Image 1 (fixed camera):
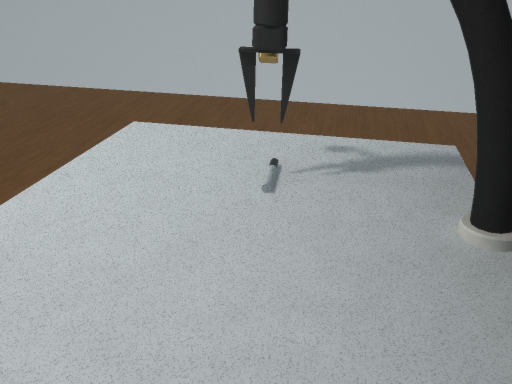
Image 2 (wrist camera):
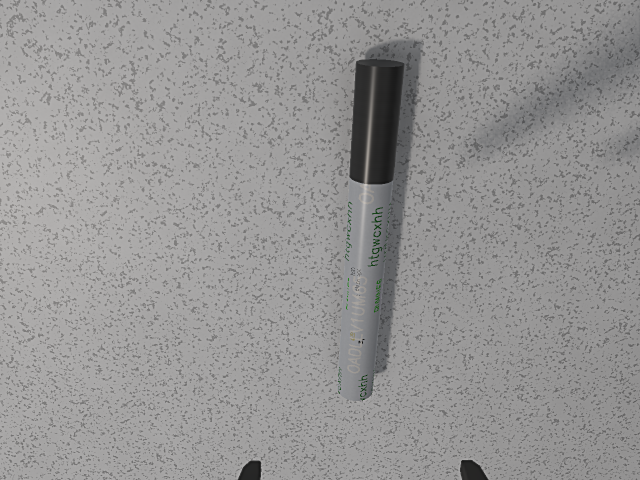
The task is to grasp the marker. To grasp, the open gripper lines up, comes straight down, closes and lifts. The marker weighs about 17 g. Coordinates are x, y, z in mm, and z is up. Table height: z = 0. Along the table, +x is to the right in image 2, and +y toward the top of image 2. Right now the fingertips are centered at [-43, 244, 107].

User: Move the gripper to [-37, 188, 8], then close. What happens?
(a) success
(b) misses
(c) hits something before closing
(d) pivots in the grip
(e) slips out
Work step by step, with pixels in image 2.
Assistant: Open fingertips: [303, 370] and [407, 370]
Their height above the table: 8 mm
Way in: clear.
The fingers overlap it by 9 mm from their tips.
Width at the pads: 15 mm
Once gripped, the pads press on it head-on.
Weight: about 17 g
Center of mass: [365, 248], 60 mm horizontally from the middle of where it's gripped
The pads can hold that.
Answer: a

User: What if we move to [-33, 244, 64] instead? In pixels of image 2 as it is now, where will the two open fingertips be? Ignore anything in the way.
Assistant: [306, 349] and [459, 348]

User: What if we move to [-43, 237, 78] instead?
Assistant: [271, 397] and [433, 397]

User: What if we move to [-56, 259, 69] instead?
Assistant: [224, 319] and [388, 318]

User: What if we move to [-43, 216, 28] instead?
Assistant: [283, 349] and [403, 349]

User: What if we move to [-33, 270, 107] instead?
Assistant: [303, 379] and [522, 378]
